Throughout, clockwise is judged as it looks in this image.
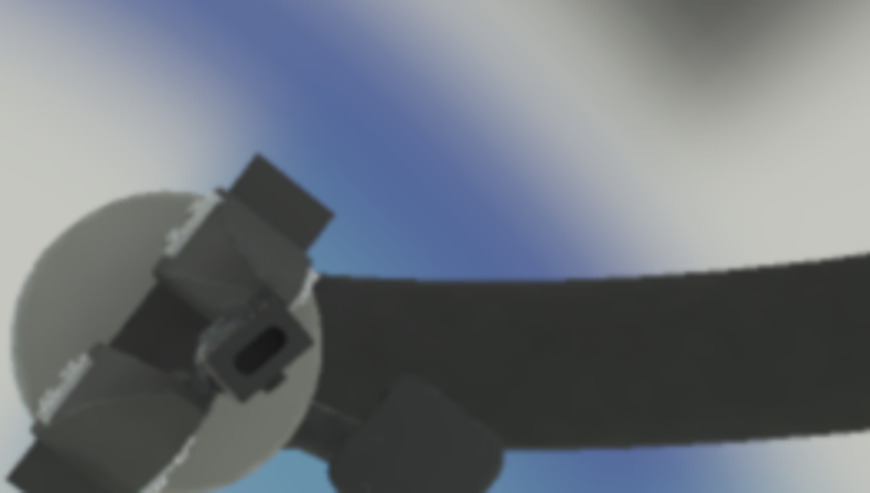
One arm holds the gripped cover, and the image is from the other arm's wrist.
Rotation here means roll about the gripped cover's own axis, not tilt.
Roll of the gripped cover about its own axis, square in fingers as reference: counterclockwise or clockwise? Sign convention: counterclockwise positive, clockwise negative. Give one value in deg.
-12.6
